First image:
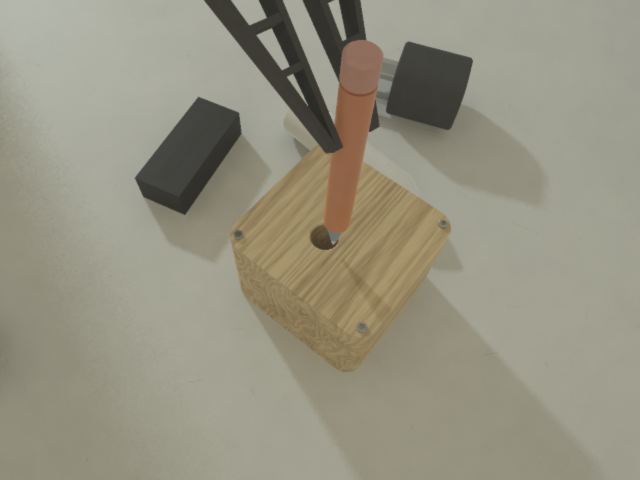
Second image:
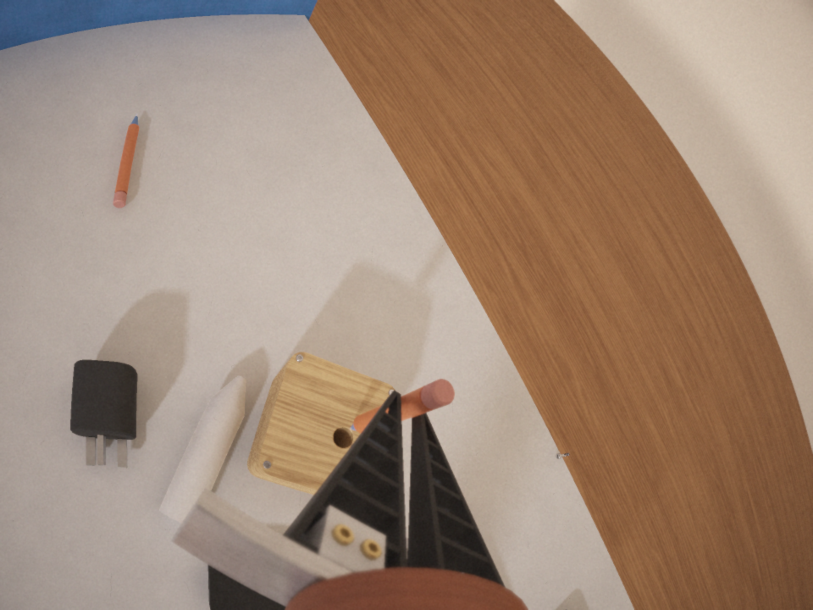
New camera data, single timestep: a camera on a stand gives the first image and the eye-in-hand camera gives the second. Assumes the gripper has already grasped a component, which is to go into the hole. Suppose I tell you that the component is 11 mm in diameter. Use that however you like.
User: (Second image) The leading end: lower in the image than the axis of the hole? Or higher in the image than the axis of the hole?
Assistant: higher

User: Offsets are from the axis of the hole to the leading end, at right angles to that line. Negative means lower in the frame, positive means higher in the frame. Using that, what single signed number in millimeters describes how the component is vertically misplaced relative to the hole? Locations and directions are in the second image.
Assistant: +3.7 mm

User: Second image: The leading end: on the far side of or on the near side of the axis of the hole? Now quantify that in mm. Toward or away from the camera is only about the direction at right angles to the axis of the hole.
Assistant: far side, 5.1 mm

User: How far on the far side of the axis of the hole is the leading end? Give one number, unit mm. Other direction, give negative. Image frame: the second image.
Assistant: 5.1

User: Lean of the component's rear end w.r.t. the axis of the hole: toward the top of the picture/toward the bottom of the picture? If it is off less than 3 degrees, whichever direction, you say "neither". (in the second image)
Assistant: neither
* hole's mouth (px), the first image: (324, 236)
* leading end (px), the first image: (333, 243)
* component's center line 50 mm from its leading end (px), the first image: (343, 177)
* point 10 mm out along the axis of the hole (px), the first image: (326, 225)
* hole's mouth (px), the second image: (343, 437)
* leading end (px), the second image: (350, 428)
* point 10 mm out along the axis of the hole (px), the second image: (349, 435)
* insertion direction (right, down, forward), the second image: [-0.46, 0.38, 0.80]
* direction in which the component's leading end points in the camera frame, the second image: [-0.46, 0.38, 0.80]
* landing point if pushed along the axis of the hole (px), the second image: (348, 429)
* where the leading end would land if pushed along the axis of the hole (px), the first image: (332, 247)
